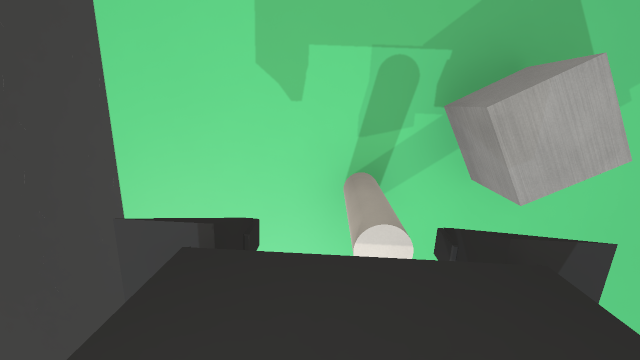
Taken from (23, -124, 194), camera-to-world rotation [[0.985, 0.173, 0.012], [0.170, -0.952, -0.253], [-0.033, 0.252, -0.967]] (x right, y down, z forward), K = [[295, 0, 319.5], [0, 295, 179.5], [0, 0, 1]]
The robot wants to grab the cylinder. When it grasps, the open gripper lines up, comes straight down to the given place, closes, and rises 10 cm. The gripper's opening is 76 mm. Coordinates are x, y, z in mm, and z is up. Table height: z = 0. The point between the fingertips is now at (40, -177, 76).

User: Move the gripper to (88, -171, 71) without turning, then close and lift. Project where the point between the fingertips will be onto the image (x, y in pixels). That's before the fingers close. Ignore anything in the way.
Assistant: (452, 236)

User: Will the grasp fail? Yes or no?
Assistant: Yes

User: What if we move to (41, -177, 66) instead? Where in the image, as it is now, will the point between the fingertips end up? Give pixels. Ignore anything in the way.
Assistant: (347, 226)

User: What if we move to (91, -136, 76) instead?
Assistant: (490, 164)
